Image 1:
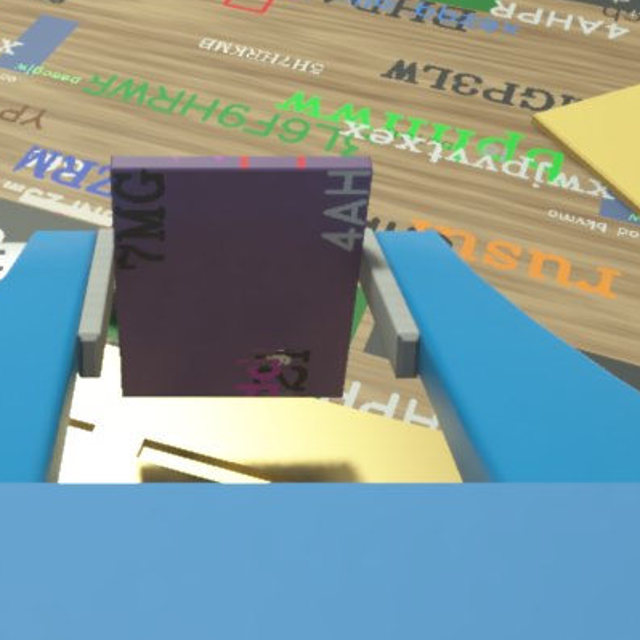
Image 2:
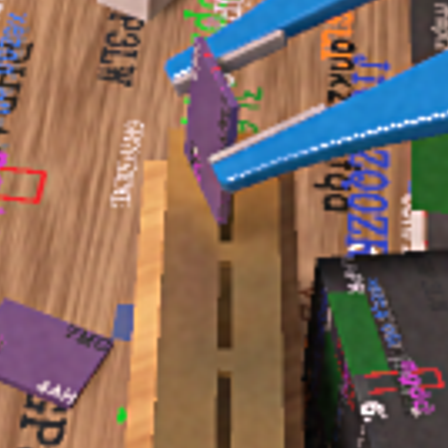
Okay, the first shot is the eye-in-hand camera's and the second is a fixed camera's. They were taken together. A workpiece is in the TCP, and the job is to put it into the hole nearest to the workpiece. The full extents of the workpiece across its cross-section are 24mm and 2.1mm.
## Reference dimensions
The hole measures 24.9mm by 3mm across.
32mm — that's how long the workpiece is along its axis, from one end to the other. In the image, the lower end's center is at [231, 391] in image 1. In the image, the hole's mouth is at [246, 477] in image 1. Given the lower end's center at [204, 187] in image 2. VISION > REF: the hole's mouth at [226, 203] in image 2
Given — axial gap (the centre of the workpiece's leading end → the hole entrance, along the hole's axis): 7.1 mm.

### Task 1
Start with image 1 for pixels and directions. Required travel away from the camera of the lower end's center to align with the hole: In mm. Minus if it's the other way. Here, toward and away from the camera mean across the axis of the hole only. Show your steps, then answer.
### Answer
Image 1: lower end at [231, 391], hole at [246, 477]
Image 2: lower end at [204, 187], hole at [226, 203]
Let g be the gap along the axis, d the offset away from image 1's camera, and s the offset to the right in image 1
s ≈ -2.1 mm
In image 1 it looks 8.9 mm out along the axis: 0.61 g + 0.79 d + 0.01 s = 8.9
In image 2 it looks 2.8 mm out along the axis: 0.74 g - 0.2 d + 0.64 s = 2.8
Solving: g = 7.2 mm, d = 5.8 mm
Answer: -5.8
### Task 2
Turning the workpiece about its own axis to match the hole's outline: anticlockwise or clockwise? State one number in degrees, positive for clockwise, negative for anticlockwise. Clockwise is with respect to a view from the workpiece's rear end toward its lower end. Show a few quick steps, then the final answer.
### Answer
Across its lower end, its midline runs from [121, 391] to [341, 391]
Matched to the hole, that would run from [128, 364] to [339, 419]
So it's rolled about 19° anticlockwise
Answer: 19
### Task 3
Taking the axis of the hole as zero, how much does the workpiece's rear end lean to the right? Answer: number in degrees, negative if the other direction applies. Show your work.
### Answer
Lower end at [231, 391]
30 mm back along its center line: [240, 178]
If it were straight, that would be at [240, 175]
The difference has a component of 0.3 px to the left
At about 10.77 px/mm, that's 0.3 / 10.77 = 0.0 mm
Its rear end leans asin(0.0 / 30) = 0° that way
Answer: 0
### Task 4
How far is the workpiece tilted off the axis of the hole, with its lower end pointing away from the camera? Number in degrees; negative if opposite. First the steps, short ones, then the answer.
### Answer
Lower end at [231, 391]
30 mm back along its center line: [240, 178]
If it were straight, that would be at [240, 175]
The difference has a component of 3.4 px nearer to the camera
At about 6.65 px/mm, that's 3.4 / 6.65 = 0.5 mm
Its rear end leans asin(0.5 / 30) = 1° that way, so its lower end points further from the camera
Answer: 1
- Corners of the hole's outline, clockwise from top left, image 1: [144, 437], [361, 497], [355, 519], [134, 457]
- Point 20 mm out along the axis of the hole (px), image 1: [254, 349]
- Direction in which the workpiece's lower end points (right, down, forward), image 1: [0.00, 0.76, 0.65]
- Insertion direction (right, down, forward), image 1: [0.00, 0.77, 0.63]
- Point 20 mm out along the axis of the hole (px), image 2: [232, 132]
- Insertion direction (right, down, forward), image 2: [-0.05, 0.85, 0.52]
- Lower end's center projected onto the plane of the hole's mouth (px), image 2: [202, 212]
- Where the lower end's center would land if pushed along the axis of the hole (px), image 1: [229, 434]
